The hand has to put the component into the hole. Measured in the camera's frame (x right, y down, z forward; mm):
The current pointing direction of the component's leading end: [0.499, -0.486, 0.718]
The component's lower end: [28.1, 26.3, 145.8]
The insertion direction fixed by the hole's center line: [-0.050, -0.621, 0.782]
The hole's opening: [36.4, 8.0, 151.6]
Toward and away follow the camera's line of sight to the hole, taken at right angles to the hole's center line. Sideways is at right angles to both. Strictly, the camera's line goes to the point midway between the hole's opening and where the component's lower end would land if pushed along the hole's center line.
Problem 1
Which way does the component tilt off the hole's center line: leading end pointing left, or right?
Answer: Right
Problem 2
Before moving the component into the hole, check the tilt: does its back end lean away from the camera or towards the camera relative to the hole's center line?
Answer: Towards
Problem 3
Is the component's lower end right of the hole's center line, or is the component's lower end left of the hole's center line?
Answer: Left
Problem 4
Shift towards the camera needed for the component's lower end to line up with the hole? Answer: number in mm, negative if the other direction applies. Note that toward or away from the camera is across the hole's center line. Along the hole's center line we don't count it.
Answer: 7.1
